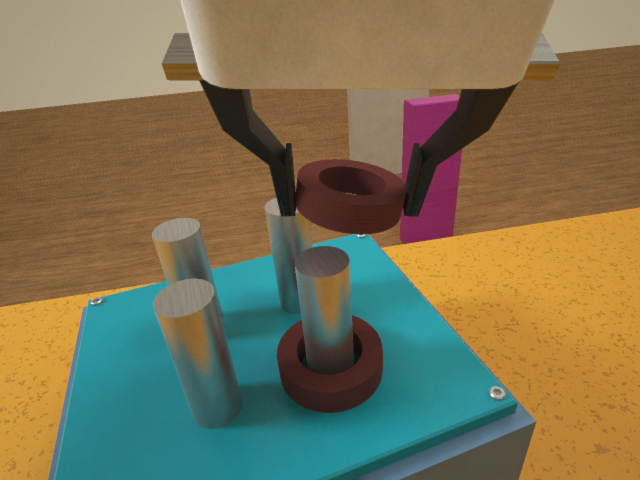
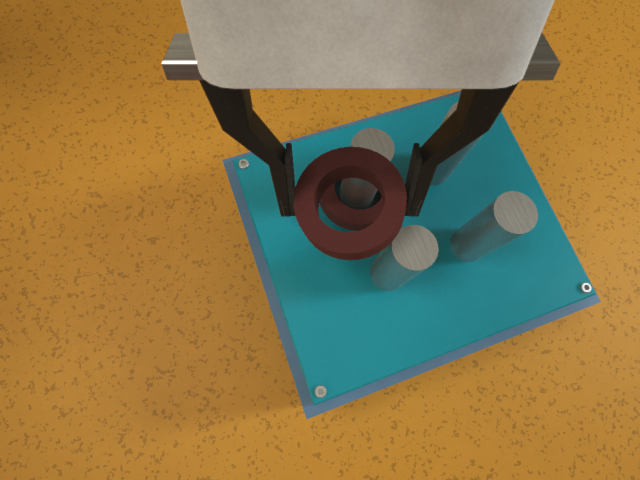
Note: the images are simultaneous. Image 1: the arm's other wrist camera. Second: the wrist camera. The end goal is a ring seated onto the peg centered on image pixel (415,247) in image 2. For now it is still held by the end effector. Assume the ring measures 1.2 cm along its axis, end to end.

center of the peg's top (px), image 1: [286, 205]
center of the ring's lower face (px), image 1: [347, 207]
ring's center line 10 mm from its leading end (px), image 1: [351, 185]
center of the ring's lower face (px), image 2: [351, 208]
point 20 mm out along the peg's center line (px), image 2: [429, 234]
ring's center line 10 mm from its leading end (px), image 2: [349, 200]
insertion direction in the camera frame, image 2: [-0.06, 0.28, 0.96]
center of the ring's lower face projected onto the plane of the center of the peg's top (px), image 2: [349, 212]
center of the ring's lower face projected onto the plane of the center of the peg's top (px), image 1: [348, 217]

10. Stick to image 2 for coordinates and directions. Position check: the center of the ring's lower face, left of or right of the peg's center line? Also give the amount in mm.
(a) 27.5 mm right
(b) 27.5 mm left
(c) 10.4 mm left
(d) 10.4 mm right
b

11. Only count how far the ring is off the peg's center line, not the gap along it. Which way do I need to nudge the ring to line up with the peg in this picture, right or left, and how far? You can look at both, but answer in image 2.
Right, 27.5 mm

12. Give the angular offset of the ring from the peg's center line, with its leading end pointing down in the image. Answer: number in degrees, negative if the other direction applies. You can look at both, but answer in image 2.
-0.5

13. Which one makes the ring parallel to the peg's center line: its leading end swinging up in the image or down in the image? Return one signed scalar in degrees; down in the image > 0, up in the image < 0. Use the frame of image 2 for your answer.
+0.5

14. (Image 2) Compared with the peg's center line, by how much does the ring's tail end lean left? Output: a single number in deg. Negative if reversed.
+10.6

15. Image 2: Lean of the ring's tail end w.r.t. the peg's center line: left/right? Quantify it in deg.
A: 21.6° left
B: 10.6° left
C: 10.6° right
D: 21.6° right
B

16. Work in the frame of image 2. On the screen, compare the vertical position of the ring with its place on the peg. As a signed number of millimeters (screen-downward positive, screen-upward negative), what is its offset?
-14.9 mm

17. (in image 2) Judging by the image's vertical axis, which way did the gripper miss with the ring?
Up
